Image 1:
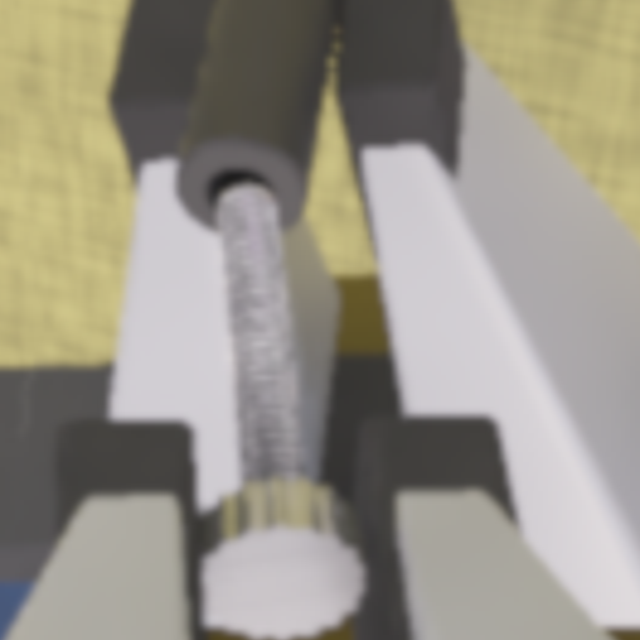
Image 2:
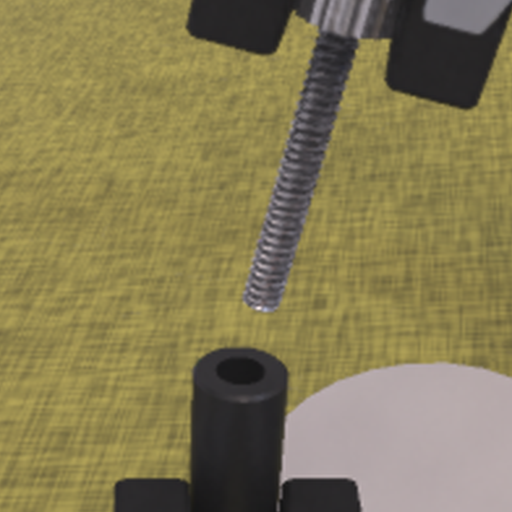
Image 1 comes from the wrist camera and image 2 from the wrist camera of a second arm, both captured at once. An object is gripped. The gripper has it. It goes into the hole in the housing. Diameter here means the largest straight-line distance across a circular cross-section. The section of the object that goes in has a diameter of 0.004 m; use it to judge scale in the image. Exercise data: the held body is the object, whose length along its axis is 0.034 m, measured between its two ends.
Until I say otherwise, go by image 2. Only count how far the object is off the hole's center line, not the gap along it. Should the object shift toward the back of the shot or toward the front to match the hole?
Toward the front
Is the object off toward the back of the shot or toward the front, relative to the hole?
Toward the back
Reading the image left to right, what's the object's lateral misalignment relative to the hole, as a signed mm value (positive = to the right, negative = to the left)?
+1.6 mm
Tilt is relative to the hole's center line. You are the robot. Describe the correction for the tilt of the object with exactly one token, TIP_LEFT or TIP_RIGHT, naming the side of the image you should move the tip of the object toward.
TIP_RIGHT
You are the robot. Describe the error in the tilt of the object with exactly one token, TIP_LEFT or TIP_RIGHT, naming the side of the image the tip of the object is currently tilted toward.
TIP_LEFT
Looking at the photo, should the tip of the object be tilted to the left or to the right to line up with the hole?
To the right.
